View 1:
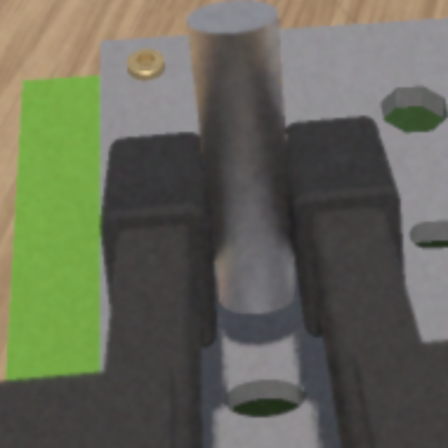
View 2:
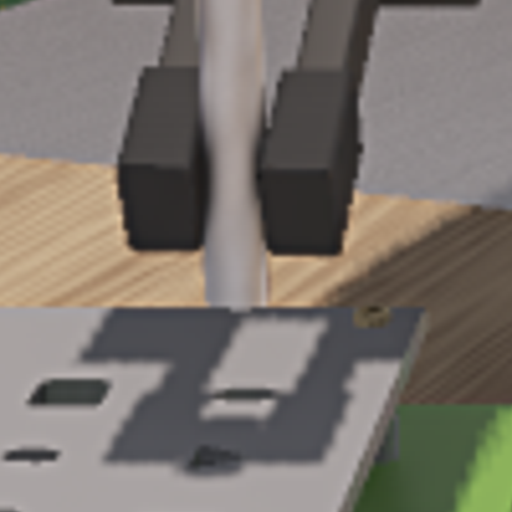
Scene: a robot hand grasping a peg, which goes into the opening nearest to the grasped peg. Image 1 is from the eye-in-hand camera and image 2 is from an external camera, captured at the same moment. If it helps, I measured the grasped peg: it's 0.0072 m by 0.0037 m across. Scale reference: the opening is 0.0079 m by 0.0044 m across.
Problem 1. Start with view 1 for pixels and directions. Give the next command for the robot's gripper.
Swing the peg's top 2.5° to the far side, pivoting on its leading end. Shift the peg 0.0029 m to the near side. Then push it straight in.
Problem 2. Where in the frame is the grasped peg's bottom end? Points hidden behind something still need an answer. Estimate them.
[257, 297]
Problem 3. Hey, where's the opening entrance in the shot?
[264, 397]
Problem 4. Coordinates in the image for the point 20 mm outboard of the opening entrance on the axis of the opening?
[259, 264]
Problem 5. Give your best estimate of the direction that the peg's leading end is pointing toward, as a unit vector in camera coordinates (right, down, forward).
[0.06, 0.70, 0.71]
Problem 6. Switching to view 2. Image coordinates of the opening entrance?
[245, 394]
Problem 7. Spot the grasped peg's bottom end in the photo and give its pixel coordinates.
[236, 303]
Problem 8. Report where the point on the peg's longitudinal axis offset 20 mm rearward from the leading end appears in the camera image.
[232, 126]
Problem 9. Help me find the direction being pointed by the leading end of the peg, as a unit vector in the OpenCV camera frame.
[0.04, 0.92, 0.39]
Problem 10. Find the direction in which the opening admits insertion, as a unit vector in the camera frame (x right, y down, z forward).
[0.09, 0.91, 0.41]
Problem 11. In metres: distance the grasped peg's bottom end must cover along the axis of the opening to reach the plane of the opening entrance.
0.0118 m
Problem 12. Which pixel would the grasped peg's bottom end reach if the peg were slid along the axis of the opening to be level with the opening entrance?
[242, 403]
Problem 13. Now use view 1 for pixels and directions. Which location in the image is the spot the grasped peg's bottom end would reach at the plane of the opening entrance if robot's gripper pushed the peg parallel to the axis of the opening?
[260, 372]
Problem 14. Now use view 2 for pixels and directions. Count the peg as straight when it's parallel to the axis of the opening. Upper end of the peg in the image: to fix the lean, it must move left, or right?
left
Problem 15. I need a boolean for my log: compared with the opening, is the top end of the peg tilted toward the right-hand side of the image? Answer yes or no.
yes
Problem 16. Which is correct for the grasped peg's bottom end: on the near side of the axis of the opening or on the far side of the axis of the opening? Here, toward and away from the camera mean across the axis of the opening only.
Near side
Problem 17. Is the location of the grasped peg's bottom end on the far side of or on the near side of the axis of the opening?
Near side
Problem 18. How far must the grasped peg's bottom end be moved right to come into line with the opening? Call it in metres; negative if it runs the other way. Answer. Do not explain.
0.0004
